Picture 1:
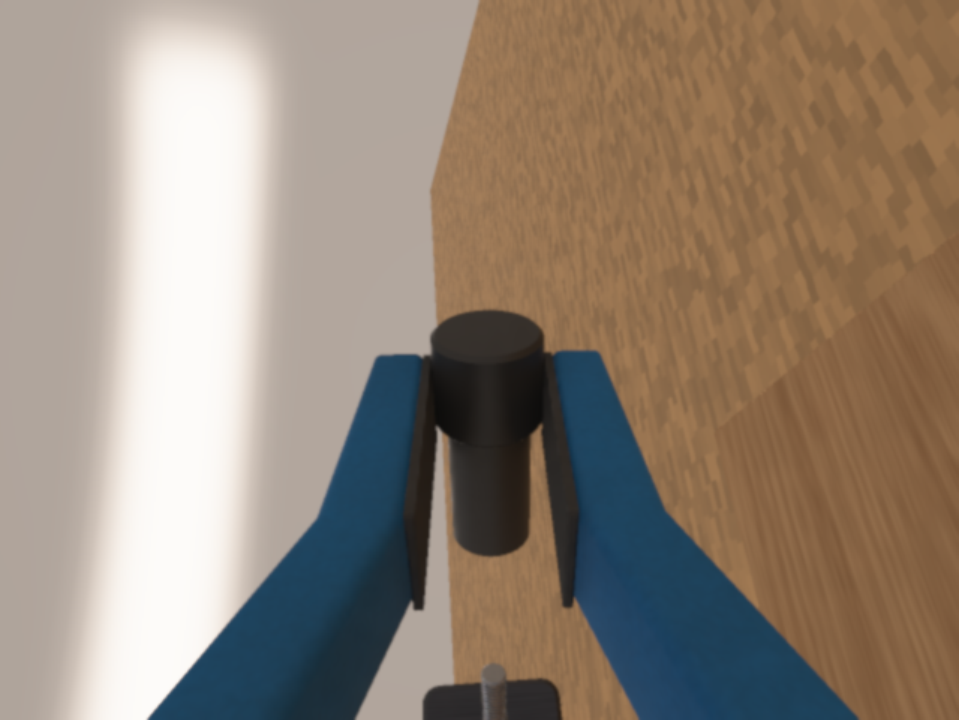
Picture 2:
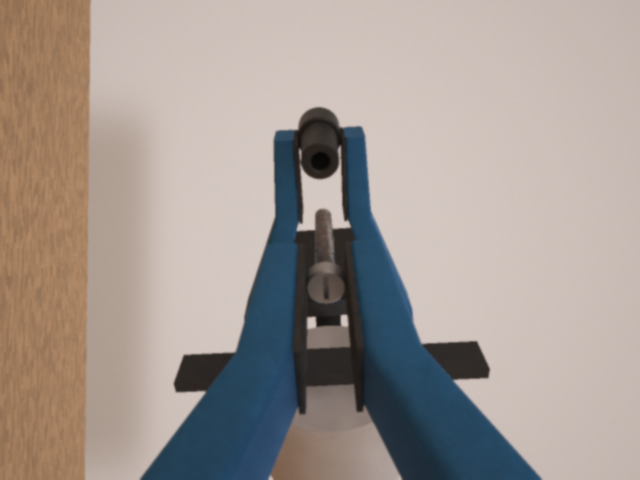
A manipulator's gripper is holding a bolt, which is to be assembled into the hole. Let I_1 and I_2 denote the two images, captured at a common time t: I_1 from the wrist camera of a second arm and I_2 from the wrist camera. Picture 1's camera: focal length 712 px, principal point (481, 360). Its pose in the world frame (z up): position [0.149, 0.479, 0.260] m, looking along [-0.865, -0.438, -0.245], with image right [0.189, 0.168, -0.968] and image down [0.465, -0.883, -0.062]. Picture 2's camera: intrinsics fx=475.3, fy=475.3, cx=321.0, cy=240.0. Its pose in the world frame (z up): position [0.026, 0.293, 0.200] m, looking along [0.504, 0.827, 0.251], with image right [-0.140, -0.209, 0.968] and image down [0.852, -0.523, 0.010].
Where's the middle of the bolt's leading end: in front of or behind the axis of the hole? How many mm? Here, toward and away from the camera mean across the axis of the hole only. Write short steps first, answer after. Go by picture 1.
Picture 1: tip at (493, 673), hole at (491, 531)
Picture 2: tip at (323, 215), hole at (320, 161)
Let g be the gap along the axis, d the offset away from picture 1's camera, and s the offset to the right in picture 1
s ≈ -0.2 mm
In picture 1 it looks 21.3 mm out along the axis: 0.74 g - 0.67 d = 21.3
In picture 2 it looks 12.3 mm out along the axis: 0.36 g - 0.93 d + 0.01 s = 12.3
Solving: g = 25.9 mm, d = -3.2 mm
Answer: 3.2 mm in front
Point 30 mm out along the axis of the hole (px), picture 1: (494, 673)
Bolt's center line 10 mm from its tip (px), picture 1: (494, 714)
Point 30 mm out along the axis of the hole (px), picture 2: (322, 211)
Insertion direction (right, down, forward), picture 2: [-0.02, -0.51, 0.86]
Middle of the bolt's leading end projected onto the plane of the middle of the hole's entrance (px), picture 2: (321, 172)
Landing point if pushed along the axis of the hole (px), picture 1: (490, 546)

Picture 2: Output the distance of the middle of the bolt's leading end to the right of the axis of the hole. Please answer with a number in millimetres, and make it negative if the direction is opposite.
0.2
